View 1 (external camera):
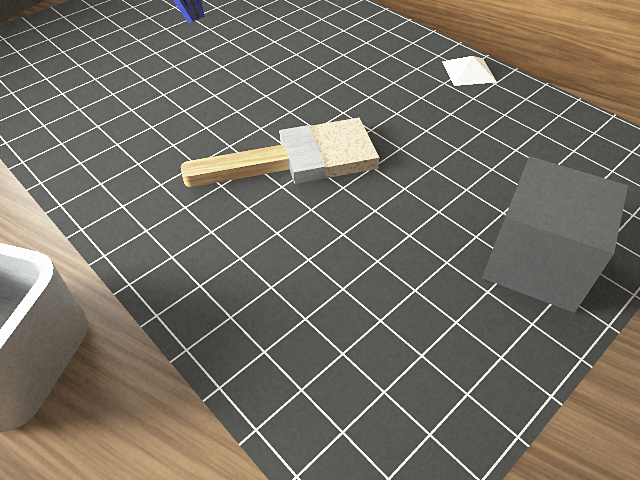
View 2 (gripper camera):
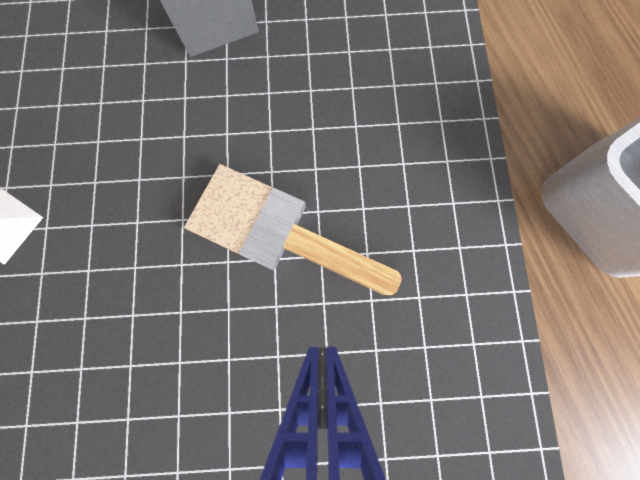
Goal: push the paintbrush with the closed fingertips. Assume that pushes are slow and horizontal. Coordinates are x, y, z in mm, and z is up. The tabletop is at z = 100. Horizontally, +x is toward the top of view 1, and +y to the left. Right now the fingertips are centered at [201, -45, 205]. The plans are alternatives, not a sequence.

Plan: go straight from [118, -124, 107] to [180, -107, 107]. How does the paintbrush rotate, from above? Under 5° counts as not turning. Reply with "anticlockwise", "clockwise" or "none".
clockwise

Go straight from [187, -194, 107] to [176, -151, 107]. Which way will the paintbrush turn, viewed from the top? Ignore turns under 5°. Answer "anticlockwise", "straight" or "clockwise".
straight

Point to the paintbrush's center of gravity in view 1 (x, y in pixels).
[296, 154]

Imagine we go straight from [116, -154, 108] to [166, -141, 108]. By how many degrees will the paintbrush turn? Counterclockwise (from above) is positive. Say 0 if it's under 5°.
17

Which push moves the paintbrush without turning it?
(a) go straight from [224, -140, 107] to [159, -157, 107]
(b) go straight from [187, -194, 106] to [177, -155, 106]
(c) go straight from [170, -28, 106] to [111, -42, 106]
(b)

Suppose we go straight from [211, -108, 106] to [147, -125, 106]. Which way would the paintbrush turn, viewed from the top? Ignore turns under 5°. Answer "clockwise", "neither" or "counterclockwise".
clockwise

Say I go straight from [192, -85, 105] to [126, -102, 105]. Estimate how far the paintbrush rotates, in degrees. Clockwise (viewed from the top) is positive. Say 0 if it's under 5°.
-37

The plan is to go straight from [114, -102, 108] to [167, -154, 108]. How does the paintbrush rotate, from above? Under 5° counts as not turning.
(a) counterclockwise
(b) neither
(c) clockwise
a

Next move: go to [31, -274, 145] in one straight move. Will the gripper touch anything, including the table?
Yes.

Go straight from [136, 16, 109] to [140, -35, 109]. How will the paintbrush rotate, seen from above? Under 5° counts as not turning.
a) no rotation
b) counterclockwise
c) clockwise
a

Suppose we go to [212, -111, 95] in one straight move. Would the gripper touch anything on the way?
Yes.
